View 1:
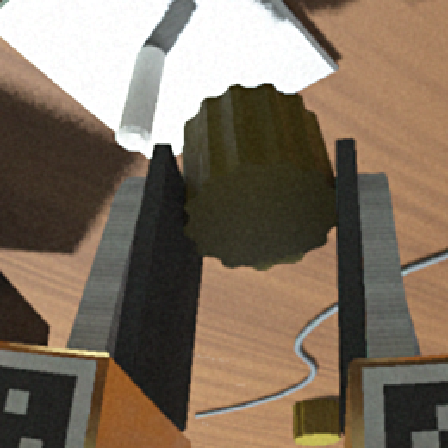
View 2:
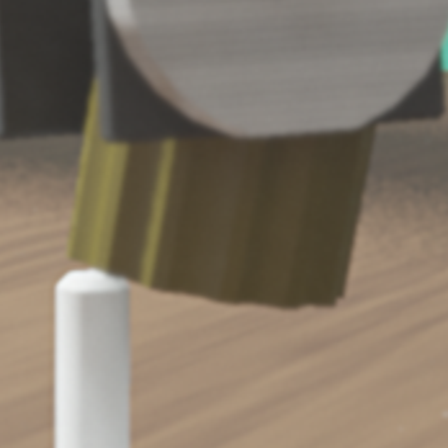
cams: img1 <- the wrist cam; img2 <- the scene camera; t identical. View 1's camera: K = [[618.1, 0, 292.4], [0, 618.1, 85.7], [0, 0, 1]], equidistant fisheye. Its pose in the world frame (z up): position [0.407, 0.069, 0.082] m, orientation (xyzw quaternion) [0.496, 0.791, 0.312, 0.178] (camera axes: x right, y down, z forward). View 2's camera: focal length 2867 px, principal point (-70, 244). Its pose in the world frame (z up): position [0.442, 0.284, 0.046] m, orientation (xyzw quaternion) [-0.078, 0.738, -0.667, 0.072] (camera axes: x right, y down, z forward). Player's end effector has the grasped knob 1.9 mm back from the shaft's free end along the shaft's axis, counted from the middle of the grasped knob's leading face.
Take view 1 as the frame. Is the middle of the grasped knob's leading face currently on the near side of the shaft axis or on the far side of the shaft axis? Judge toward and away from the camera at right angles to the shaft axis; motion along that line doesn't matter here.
near side
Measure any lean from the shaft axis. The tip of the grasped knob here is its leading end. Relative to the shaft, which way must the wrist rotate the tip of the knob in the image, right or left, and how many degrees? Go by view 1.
Right, 5.4 degrees
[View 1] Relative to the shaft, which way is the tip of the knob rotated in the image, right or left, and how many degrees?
Left, 5.4 degrees
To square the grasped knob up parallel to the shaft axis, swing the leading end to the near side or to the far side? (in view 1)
near side
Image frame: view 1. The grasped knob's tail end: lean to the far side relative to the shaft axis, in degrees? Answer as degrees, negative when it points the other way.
-8.8
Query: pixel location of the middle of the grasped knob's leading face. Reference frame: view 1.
(250, 139)
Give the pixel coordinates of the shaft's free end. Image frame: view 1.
(132, 141)
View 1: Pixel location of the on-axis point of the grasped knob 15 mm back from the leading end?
(263, 218)
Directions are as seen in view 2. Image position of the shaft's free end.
(94, 274)
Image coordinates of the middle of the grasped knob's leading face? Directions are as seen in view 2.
(203, 273)
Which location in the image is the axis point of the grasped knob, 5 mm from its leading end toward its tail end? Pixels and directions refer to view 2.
(216, 201)
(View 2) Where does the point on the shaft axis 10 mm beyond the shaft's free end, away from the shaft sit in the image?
(94, 138)
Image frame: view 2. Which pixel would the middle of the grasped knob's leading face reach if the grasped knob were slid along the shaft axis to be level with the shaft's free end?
(203, 301)
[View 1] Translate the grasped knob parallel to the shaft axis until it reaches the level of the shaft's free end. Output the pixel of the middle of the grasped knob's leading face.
(251, 129)
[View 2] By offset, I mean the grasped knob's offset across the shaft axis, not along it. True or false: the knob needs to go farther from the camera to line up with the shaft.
True
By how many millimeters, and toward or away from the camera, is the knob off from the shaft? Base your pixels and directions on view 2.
15.6 mm toward the camera.
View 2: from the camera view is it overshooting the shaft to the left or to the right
to the right
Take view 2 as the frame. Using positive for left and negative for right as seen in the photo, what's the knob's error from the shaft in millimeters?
-7.7 mm
